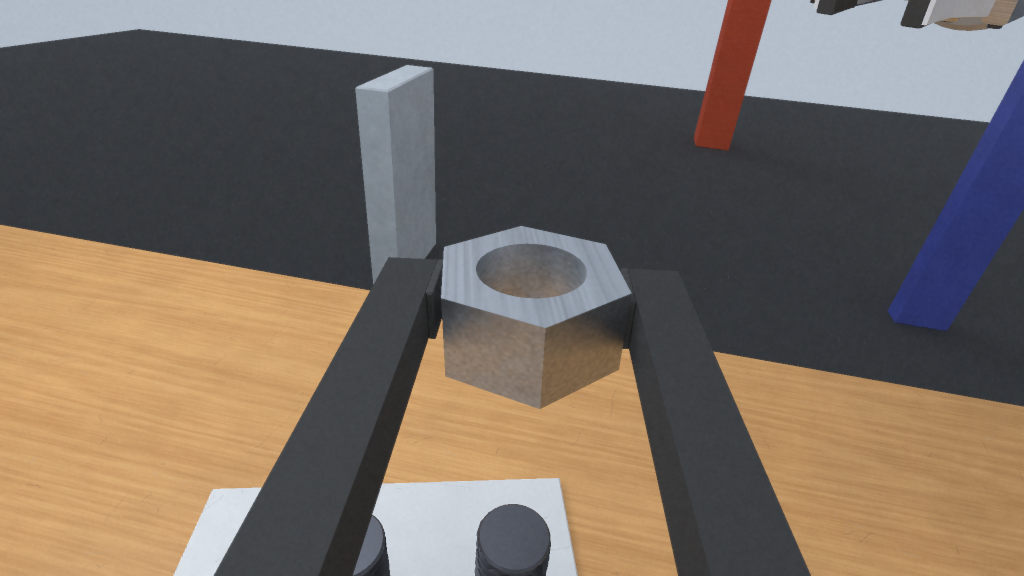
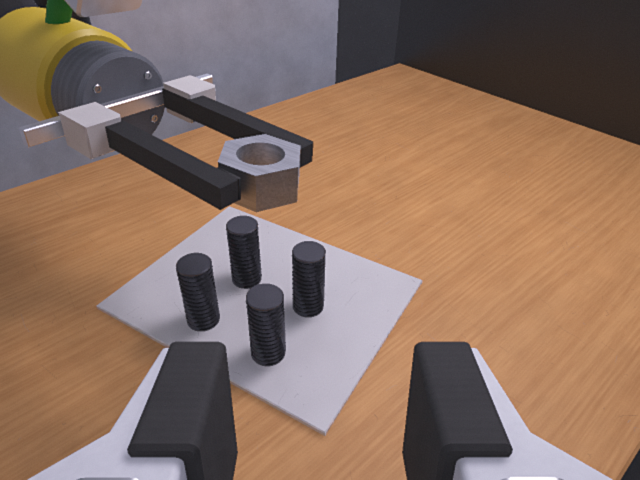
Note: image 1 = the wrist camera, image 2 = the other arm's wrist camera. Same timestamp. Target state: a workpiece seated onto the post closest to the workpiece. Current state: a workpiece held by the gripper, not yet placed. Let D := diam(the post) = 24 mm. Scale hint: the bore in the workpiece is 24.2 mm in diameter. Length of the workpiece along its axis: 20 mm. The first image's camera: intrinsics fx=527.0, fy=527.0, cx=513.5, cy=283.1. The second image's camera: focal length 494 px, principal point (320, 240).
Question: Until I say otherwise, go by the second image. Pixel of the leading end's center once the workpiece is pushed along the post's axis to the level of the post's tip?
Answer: (267, 294)
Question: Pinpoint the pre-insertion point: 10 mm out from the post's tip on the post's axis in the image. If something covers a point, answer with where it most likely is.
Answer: (263, 283)
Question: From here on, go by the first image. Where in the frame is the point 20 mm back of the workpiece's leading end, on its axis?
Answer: (531, 270)
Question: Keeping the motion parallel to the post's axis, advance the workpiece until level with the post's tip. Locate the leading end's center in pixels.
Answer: (508, 532)
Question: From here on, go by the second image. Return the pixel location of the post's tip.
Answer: (264, 295)
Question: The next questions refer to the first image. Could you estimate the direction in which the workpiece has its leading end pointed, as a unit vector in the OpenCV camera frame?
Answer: [-0.03, 0.86, 0.51]
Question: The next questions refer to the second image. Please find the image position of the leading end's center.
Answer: (261, 188)
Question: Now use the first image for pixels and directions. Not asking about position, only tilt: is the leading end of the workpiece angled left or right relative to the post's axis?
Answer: Right
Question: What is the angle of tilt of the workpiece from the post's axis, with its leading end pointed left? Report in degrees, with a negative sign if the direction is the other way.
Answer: -2
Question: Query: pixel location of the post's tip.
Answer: (514, 535)
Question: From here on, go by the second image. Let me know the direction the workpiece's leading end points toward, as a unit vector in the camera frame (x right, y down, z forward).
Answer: [-0.06, 0.80, 0.60]
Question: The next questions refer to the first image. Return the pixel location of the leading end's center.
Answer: (527, 343)
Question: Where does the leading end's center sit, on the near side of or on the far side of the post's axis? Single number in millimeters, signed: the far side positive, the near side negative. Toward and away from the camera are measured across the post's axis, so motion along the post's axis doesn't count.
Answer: +0.6
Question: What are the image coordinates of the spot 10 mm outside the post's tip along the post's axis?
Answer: (516, 515)
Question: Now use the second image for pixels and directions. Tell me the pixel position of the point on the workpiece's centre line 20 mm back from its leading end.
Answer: (260, 154)
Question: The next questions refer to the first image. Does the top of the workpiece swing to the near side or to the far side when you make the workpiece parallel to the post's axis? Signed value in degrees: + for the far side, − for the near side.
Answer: -1
